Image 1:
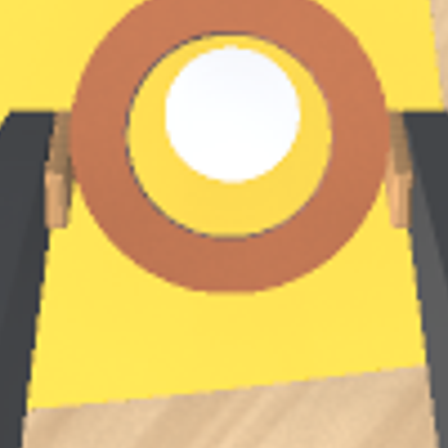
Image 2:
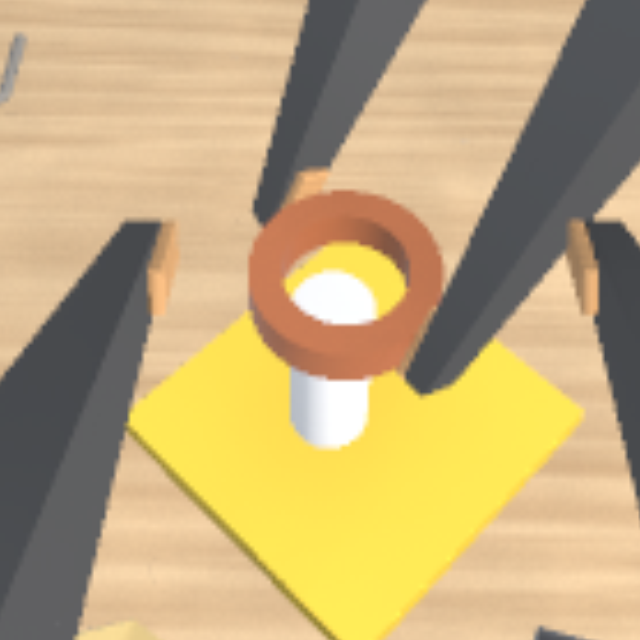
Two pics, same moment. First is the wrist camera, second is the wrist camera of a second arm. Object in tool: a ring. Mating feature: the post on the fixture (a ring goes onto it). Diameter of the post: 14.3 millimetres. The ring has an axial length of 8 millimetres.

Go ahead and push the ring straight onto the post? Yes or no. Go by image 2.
Yes. It's lined up and straight, so slide it straight on.
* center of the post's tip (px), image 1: [232, 114]
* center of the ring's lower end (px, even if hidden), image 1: [229, 135]
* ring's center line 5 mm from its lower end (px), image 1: [229, 135]
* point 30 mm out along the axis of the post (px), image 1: [231, 108]
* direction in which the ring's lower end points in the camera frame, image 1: [0.00, 0.20, 0.98]
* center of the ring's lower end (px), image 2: [344, 295]
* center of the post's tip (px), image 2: [333, 306]
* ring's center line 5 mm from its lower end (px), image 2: [345, 277]
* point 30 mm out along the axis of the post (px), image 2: [337, 194]
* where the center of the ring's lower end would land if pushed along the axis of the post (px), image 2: [344, 300]
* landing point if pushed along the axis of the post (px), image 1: [229, 135]
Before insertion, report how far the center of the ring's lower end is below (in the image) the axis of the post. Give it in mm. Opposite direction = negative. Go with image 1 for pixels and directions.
+2.3
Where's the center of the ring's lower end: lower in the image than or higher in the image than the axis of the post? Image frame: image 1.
lower
